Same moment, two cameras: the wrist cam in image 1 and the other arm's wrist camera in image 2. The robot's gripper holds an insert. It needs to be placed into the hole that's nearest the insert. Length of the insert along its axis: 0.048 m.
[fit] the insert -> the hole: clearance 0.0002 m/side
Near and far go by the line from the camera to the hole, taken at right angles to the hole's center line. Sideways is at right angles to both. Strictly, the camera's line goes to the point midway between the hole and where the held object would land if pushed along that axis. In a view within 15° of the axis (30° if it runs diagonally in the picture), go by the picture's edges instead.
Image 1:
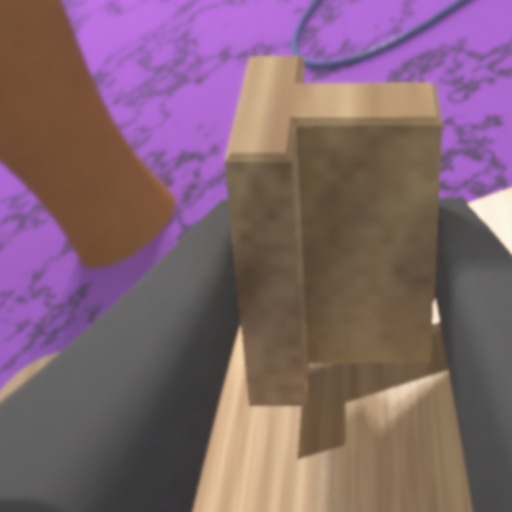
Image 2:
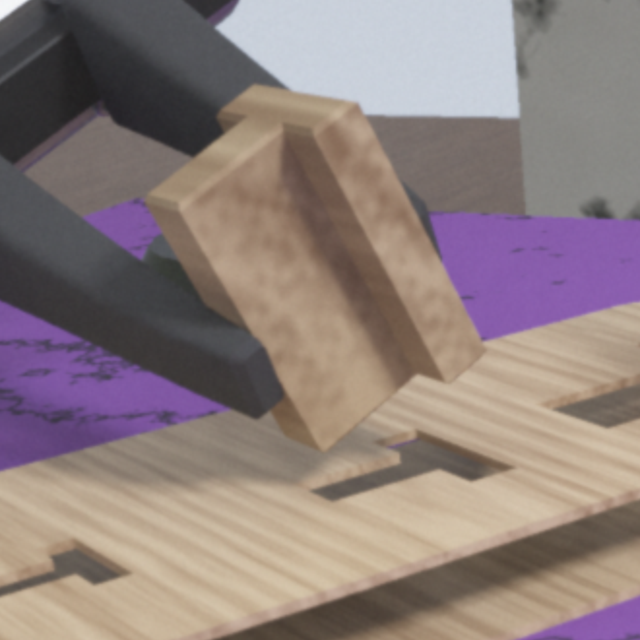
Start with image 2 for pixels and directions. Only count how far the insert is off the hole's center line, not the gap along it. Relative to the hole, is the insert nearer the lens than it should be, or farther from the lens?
Farther

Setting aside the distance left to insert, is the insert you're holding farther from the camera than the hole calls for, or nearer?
Farther

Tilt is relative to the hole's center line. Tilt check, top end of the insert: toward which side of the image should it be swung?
Right

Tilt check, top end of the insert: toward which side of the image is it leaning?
Left

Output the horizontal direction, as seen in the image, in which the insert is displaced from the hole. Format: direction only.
left

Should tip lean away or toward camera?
toward
